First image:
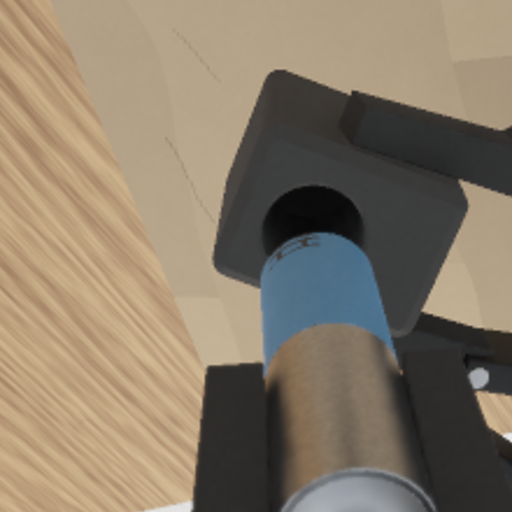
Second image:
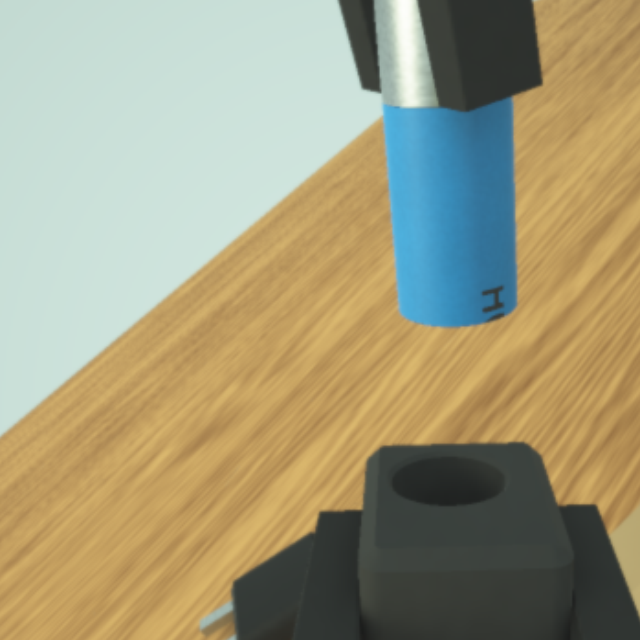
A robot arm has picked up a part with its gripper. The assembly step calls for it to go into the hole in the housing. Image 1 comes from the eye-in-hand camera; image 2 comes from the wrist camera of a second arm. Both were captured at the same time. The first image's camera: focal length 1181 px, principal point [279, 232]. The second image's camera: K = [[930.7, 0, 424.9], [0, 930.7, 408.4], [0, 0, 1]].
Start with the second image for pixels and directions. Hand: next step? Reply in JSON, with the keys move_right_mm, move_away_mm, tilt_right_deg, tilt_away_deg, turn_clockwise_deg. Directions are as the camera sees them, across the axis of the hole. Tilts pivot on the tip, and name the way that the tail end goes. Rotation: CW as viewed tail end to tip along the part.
{"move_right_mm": -1.6, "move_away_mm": -0.6, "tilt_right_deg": 3, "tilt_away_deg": 4, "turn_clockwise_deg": 0}
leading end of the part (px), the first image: [317, 284]
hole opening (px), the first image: [313, 236]
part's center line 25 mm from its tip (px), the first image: [329, 361]
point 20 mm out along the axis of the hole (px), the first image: [315, 275]
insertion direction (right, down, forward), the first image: [0.01, -0.32, 0.95]
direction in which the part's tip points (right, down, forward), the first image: [-0.04, -0.39, 0.92]
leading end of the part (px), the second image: [458, 307]
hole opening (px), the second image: [448, 476]
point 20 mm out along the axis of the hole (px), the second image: [447, 362]
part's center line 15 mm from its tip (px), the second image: [453, 211]
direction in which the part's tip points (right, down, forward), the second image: [0.06, 0.90, 0.44]
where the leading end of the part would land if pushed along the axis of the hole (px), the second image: [458, 475]
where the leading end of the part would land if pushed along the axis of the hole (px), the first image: [313, 227]
